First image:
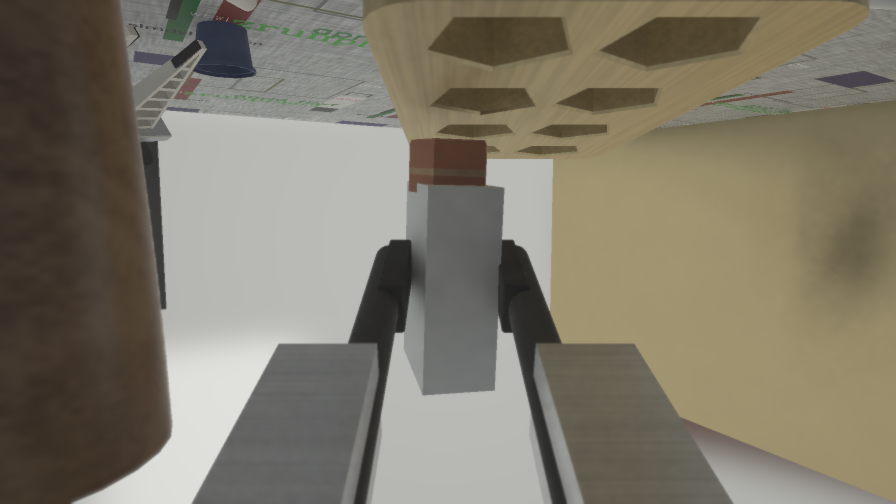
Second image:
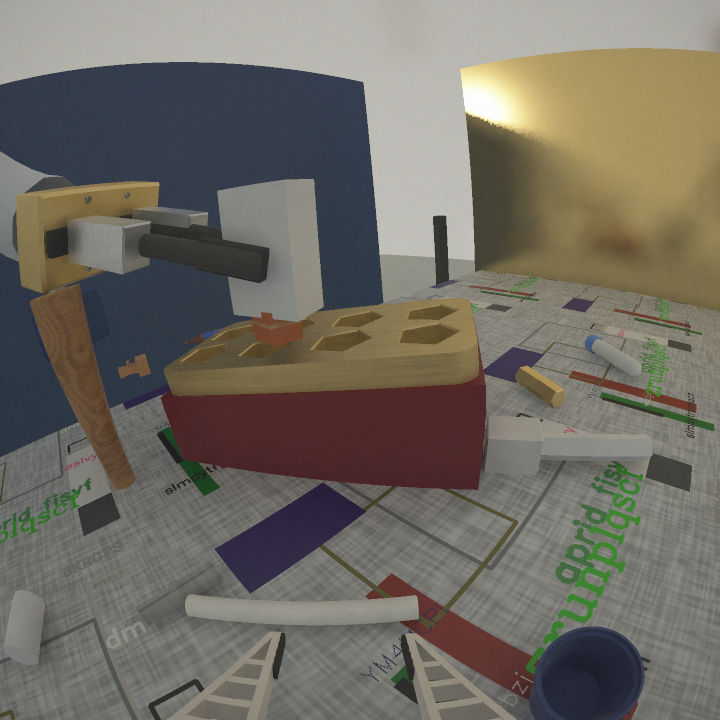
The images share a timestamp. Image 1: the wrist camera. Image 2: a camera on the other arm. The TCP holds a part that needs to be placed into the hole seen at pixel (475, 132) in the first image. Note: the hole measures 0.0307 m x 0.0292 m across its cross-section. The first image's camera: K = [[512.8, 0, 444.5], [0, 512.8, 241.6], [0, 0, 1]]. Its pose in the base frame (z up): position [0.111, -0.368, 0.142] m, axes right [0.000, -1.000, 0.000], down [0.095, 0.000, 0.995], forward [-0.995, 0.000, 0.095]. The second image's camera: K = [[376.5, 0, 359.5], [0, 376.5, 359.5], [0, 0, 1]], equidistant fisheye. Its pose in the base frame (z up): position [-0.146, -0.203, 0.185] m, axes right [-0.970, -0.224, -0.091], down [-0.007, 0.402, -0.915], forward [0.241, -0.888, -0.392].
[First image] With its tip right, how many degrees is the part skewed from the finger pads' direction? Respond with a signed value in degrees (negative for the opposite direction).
2
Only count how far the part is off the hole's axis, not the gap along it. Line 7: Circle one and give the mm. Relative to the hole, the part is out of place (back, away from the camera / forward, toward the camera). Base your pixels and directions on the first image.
Forward, toward the camera, 29.1 mm
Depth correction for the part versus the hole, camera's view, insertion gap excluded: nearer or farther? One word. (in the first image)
farther
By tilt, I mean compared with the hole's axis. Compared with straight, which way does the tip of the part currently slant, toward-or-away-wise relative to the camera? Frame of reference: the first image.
Toward the camera
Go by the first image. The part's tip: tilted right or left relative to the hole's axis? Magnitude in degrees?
right, 2°
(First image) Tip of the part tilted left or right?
Right
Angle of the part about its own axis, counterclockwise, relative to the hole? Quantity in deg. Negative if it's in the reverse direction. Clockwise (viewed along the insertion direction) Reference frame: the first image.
-13
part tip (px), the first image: (452, 140)
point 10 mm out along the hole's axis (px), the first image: (475, 158)
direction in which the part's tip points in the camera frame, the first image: [0.03, -0.99, -0.15]
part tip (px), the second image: (281, 336)
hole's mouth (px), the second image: (340, 340)
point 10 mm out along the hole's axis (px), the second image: (337, 322)
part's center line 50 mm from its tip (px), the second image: (269, 240)
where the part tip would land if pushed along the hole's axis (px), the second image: (285, 351)
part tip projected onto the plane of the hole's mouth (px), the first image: (452, 114)
